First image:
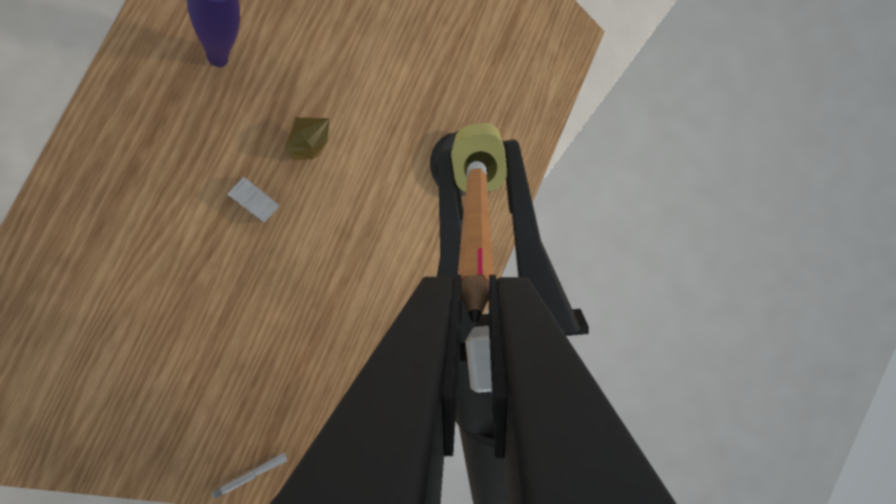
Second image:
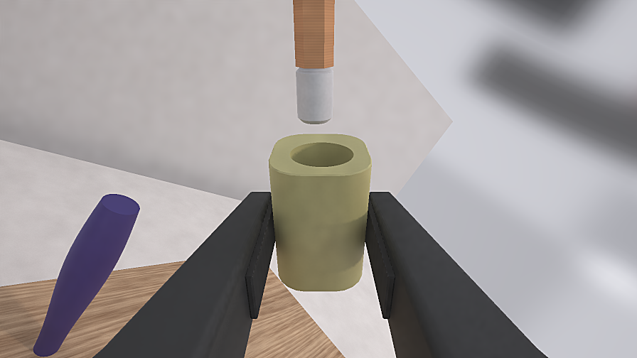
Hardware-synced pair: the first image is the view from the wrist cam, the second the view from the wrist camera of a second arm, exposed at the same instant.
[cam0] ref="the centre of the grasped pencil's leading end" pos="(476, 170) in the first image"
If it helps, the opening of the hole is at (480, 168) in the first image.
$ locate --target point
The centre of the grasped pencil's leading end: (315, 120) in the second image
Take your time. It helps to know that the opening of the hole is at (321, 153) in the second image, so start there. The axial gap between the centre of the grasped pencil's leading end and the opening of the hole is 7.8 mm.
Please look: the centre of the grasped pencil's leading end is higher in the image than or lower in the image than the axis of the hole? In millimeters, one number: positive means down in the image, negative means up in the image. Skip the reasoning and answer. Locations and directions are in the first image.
-0.9
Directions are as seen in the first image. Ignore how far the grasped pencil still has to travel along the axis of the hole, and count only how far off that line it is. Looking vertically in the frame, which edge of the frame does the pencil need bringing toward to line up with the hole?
The bottom edge
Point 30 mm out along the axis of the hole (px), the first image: (481, 186)
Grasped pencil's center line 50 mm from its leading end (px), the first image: (476, 206)
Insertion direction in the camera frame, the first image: [0.06, -0.43, 0.90]
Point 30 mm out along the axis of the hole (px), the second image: (322, 9)
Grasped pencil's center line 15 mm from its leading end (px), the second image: (314, 49)
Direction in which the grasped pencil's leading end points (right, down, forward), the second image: [0.00, 0.88, 0.47]
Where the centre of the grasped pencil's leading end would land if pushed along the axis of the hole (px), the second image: (315, 151)
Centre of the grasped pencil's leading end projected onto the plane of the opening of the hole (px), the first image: (476, 166)
